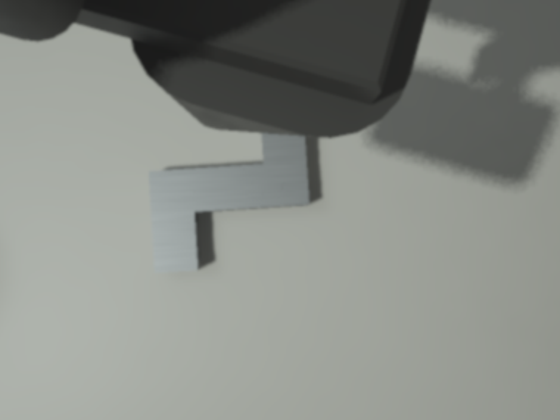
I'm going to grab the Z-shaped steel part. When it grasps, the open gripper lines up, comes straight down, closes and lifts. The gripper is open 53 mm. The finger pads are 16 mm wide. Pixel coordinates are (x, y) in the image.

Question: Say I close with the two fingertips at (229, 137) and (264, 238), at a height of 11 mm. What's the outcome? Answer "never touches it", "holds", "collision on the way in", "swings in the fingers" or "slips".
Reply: holds
